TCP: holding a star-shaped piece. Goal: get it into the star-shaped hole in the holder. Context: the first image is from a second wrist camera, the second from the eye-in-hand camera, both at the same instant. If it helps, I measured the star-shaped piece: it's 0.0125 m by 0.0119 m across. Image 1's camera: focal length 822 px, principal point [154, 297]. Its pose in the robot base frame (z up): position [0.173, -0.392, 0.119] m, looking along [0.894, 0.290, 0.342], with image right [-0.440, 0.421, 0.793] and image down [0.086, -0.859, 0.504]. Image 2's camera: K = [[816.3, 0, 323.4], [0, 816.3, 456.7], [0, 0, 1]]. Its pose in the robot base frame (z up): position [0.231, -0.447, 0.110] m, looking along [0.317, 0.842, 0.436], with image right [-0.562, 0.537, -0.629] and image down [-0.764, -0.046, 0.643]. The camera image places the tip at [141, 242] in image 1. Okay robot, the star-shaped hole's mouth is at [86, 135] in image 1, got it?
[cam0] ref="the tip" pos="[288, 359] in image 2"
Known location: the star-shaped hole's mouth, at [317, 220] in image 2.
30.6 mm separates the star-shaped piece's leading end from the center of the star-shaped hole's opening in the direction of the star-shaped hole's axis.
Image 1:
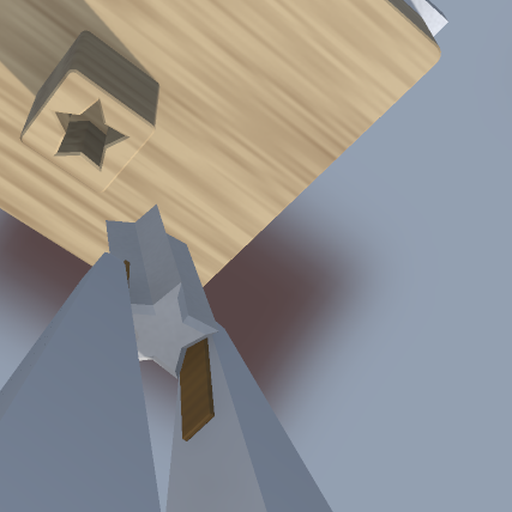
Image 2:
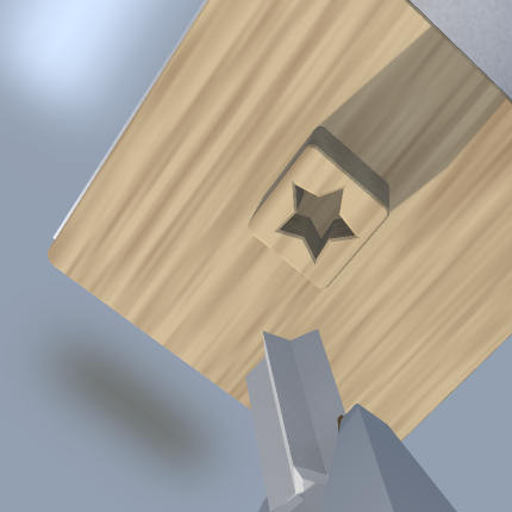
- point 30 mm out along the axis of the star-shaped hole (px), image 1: [62, 229]
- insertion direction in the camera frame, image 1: [0.05, -0.62, 0.78]
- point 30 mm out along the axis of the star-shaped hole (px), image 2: [301, 279]
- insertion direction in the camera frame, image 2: [0.07, -0.51, 0.86]
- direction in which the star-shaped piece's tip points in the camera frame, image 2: [-0.17, -0.63, 0.76]
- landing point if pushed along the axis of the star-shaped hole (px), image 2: [306, 287]
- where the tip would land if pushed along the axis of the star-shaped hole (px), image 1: [153, 144]

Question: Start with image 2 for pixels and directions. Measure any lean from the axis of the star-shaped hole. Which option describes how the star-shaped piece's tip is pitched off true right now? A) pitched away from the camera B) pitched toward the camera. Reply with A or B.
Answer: B

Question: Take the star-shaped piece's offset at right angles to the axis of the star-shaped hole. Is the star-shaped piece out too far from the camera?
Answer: Yes

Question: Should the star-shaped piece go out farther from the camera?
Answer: No

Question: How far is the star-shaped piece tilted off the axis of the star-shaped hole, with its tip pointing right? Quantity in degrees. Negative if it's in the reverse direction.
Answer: -16
